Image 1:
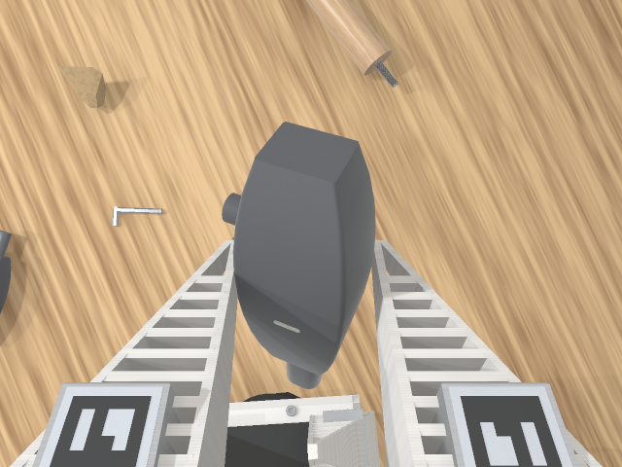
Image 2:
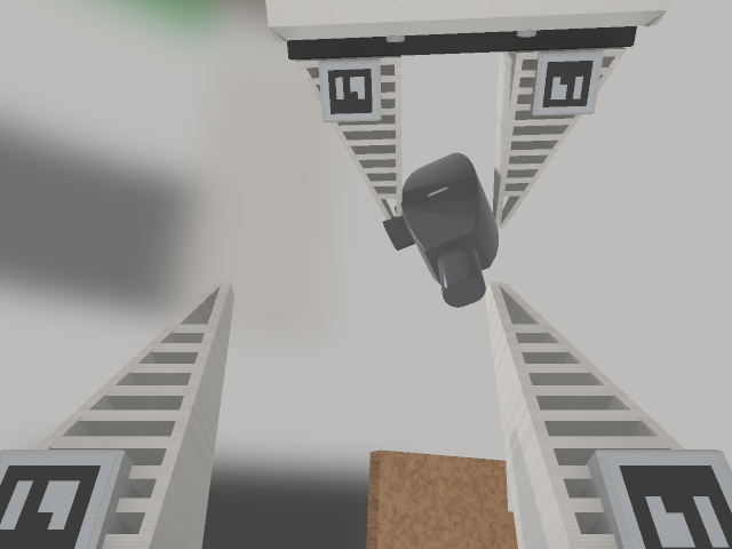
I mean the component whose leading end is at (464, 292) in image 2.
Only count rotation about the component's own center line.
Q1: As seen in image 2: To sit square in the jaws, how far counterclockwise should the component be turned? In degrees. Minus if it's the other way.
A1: -24

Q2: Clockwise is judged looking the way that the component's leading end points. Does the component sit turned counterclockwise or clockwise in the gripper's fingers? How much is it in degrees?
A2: clockwise, 24°

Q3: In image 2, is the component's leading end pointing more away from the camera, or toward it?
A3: toward
